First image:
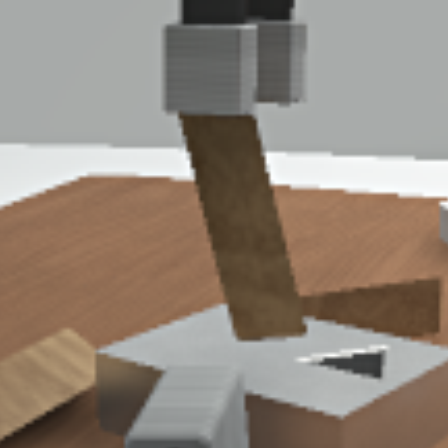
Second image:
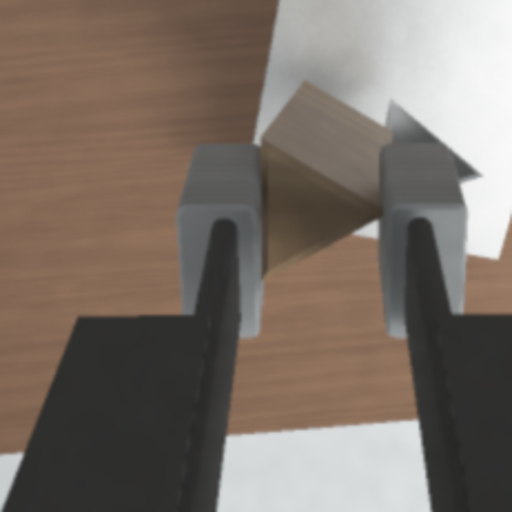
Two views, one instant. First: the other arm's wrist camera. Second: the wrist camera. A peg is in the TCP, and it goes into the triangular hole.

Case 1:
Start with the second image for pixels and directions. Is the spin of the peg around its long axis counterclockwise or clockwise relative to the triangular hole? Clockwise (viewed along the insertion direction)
Counterclockwise
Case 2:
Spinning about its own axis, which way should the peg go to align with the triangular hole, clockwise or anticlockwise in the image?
It should go clockwise.
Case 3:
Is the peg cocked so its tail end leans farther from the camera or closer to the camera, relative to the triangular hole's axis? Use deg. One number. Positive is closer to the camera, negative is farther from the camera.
+14
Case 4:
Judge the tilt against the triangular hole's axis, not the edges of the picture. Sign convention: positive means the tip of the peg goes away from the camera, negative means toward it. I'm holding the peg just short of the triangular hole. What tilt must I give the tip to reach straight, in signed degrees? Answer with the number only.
-14
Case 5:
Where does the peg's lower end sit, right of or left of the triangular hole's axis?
Left
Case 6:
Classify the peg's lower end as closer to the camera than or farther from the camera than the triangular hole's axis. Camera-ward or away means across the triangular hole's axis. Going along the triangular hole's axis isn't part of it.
Closer
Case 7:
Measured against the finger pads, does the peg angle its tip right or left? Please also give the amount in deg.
Right, 4°
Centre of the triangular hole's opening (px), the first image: (355,361)
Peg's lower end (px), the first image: (282,332)
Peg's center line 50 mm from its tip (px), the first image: (232,130)
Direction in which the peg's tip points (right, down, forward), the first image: [0.19, 0.93, 0.31]
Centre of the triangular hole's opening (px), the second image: (413,163)
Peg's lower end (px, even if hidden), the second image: (334,129)
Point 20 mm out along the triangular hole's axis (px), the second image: (421,207)
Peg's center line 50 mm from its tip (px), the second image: (313,183)
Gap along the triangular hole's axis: 10.7 mm
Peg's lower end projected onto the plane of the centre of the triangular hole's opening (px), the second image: (333,109)
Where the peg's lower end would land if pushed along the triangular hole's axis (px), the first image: (282,374)
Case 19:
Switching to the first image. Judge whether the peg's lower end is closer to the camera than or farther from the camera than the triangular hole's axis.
Closer
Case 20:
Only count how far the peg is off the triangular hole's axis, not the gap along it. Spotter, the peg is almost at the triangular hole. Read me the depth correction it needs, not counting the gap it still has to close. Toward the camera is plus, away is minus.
-10.1 mm
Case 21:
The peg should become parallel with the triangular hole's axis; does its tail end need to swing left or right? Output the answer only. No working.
Right
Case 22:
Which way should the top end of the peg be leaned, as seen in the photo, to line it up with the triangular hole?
Right
